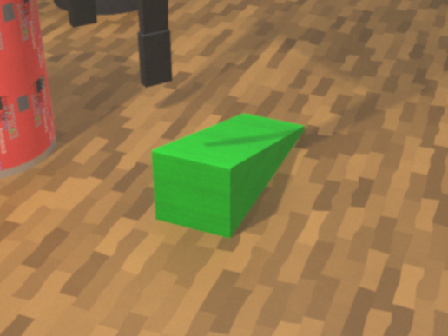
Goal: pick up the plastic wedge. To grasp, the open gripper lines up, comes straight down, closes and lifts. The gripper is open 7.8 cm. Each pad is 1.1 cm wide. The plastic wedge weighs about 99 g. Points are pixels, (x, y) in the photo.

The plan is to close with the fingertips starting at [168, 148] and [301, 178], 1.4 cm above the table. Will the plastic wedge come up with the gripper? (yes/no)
yes
